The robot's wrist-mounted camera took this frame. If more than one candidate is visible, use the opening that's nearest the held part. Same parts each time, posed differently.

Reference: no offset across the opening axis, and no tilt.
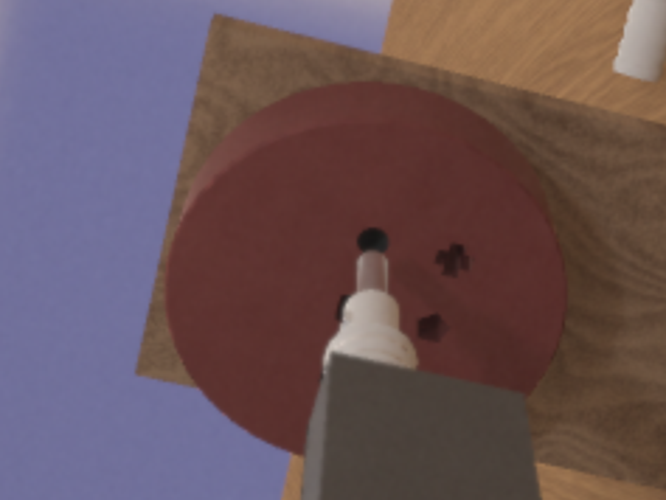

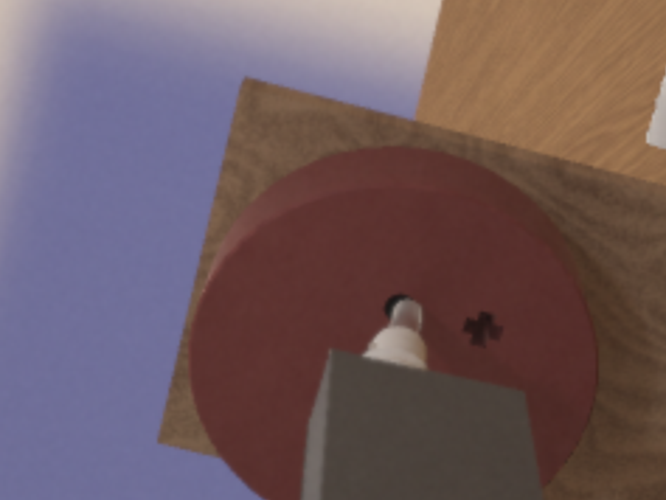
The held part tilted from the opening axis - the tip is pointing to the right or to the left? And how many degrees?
right, 5°
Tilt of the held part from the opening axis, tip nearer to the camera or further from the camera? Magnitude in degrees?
further, 5°
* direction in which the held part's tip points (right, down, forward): [0.12, -0.23, 0.96]

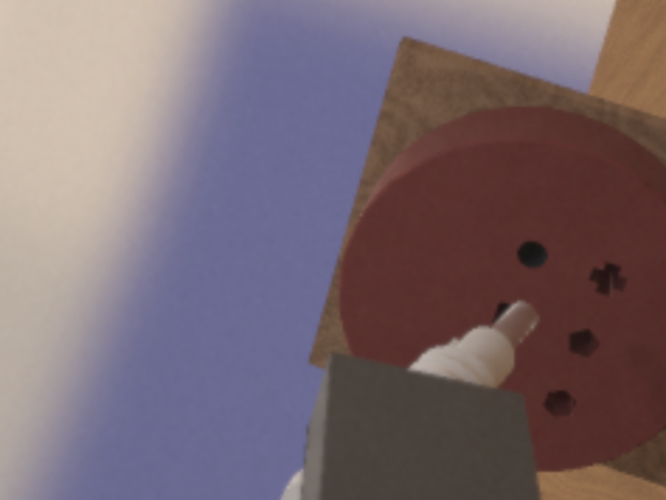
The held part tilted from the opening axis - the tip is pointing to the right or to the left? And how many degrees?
right, 17°
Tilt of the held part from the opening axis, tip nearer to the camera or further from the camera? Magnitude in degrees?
further, 3°
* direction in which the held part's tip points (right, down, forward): [0.46, -0.23, 0.86]
